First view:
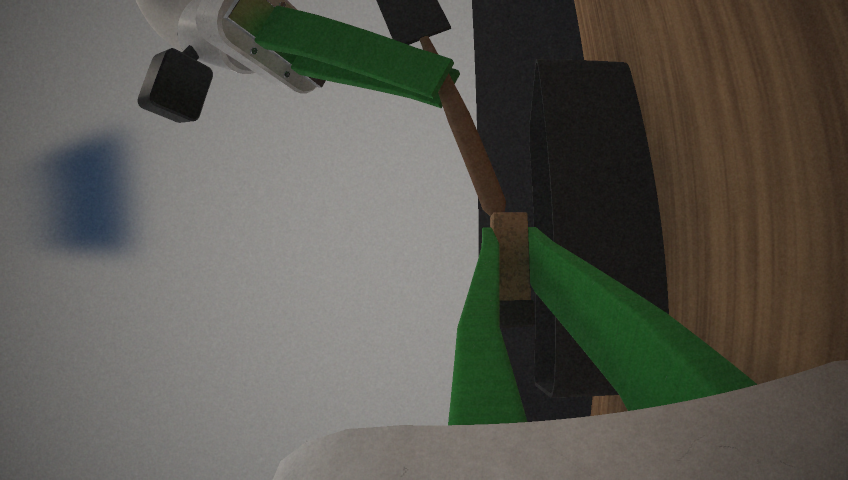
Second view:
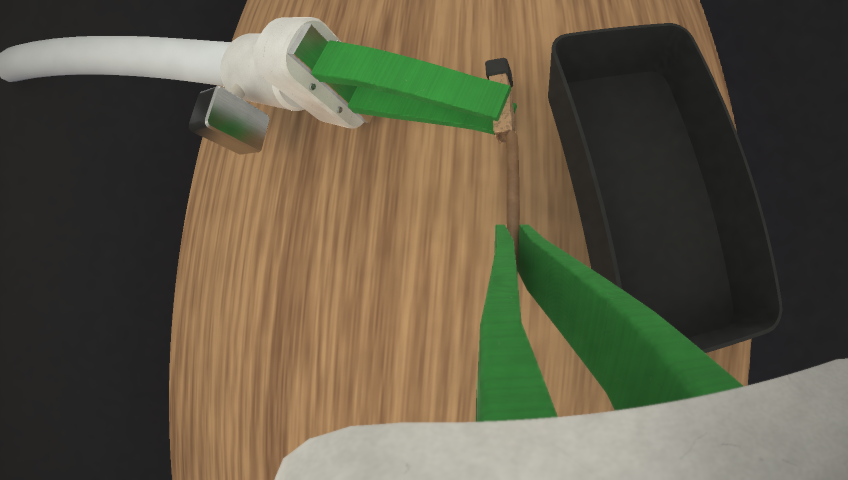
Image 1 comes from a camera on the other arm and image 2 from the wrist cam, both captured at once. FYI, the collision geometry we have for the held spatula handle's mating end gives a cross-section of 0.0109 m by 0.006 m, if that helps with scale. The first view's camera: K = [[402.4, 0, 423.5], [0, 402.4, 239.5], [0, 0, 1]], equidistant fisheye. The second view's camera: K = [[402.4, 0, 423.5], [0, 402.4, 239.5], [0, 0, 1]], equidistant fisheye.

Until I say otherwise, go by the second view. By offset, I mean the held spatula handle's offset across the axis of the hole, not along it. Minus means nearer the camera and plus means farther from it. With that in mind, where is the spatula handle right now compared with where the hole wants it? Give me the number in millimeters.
-4.4 mm

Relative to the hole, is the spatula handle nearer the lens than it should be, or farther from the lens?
Nearer

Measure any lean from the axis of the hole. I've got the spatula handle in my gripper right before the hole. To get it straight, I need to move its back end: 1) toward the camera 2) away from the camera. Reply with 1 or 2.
2

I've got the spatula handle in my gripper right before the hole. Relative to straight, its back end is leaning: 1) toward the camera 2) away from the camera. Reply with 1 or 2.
1

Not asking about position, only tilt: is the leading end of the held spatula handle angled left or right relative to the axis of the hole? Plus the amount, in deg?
right, 3°

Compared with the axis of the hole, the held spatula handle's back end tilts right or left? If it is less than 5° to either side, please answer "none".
none

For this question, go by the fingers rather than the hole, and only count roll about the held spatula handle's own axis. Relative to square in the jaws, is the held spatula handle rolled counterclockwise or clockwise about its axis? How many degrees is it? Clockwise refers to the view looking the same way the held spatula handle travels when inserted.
counterclockwise, 9°
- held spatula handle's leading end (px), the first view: (497, 214)
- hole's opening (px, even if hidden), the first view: (508, 214)
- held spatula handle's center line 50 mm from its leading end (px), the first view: (457, 114)
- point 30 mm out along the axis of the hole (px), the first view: (504, 148)
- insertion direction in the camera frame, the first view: [0.01, 0.99, -0.15]
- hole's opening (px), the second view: (505, 137)
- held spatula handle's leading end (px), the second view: (512, 135)
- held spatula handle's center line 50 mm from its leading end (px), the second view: (513, 214)
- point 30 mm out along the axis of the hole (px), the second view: (509, 190)
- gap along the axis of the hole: 1.2 mm
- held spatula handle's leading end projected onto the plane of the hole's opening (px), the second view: (511, 133)
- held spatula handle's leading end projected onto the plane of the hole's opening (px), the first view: (497, 216)
